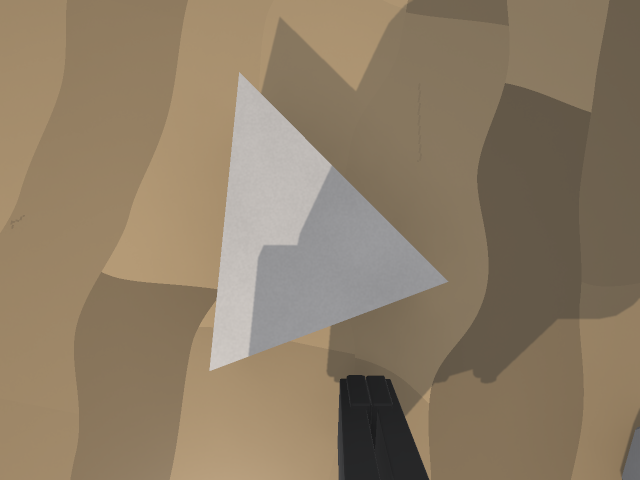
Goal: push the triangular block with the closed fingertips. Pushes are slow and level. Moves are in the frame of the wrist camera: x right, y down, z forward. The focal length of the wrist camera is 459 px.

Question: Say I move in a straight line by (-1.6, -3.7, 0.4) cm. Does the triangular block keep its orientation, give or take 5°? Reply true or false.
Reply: true
